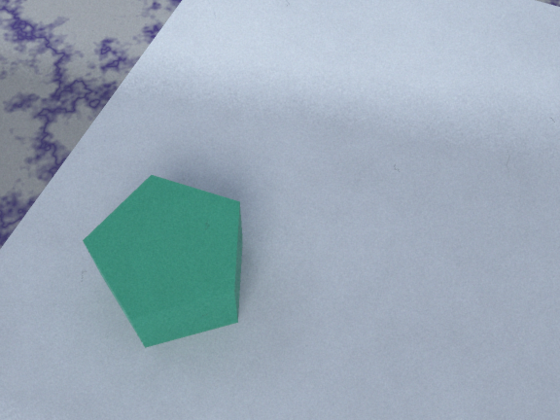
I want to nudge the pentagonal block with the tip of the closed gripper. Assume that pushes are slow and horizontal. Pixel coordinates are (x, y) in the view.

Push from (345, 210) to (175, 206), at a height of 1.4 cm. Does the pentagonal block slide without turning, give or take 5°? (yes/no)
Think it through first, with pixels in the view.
In the view, it goes mostly left.
The center of mass is at (173, 261). Projected to the push's height, it's at (171, 256).
The push's line passes above the center of mass.
Pushing left, above the center of mass, turns it counterclockwise.
Answer: no
